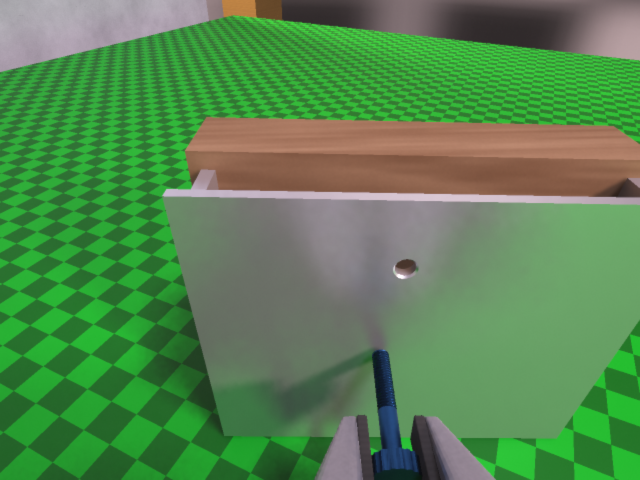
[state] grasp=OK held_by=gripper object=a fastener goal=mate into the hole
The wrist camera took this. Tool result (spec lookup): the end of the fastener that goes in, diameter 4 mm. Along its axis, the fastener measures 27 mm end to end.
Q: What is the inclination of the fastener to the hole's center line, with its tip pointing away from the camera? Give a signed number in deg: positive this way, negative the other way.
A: 0.0

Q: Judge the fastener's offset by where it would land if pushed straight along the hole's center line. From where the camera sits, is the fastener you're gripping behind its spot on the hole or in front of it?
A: Behind

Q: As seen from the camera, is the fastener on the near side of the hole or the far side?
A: far
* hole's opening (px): [405, 269]
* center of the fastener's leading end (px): [380, 354]
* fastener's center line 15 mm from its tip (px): [387, 415]
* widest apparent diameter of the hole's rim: 22 px
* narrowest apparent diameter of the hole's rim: 16 px
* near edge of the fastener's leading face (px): [379, 349]
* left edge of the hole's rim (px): [395, 270]
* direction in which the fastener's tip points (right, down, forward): [-0.01, -0.61, 0.79]
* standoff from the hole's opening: 1.1 mm
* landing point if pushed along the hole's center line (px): [379, 350]
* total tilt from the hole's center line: 0.1°
